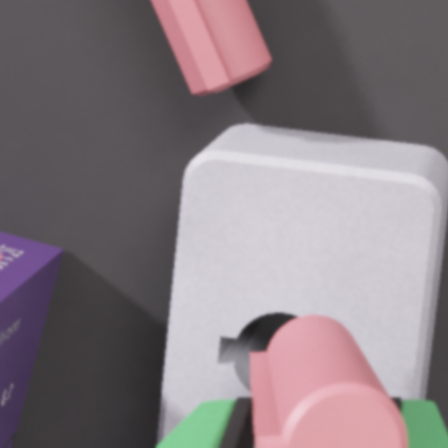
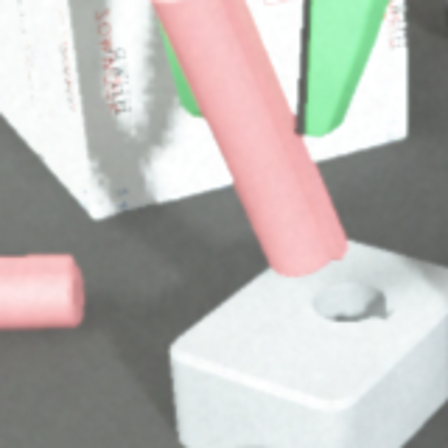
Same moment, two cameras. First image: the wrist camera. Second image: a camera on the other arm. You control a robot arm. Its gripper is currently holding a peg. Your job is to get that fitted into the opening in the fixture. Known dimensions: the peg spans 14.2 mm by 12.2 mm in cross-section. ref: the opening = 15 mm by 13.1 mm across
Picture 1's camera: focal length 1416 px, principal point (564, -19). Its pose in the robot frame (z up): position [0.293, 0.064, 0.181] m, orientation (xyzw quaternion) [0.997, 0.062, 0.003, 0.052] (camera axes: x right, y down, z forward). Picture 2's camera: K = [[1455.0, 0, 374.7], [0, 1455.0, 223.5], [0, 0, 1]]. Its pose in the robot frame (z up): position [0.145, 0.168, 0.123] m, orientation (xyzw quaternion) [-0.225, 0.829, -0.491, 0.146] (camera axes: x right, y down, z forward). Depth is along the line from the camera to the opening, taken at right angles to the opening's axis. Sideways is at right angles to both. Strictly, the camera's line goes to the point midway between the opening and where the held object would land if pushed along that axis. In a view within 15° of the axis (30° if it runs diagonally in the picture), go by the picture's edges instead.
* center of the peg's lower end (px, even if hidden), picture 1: (312, 360)
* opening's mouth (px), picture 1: (279, 357)
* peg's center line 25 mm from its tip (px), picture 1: (324, 394)
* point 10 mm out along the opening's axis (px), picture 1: (264, 385)
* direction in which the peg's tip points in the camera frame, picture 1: [-0.23, 0.10, 0.97]
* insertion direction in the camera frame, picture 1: [0.00, -0.10, 0.99]
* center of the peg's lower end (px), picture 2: (306, 257)
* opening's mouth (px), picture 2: (349, 302)
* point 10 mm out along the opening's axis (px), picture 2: (347, 252)
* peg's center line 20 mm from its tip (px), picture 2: (265, 162)
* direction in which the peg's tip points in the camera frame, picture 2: [0.31, 0.79, 0.53]
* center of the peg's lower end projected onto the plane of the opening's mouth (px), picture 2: (308, 303)
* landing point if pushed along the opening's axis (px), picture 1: (324, 335)
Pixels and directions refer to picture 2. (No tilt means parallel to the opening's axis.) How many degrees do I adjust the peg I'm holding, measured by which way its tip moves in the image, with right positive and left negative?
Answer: -17°
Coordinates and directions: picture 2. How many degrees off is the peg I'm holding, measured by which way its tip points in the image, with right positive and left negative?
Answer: 17°
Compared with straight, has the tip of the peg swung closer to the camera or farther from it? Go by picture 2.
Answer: farther
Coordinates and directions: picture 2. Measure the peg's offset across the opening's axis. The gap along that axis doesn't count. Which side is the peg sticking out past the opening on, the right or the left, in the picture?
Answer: left
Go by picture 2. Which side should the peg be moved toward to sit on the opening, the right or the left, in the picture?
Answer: right
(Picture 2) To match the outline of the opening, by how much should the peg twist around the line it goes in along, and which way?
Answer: Clockwise, 7°.
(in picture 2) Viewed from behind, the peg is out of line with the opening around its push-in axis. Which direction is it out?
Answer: Counterclockwise
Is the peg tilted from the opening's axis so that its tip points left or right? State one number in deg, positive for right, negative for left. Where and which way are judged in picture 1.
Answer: -6
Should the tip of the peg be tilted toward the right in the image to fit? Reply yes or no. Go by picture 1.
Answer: yes
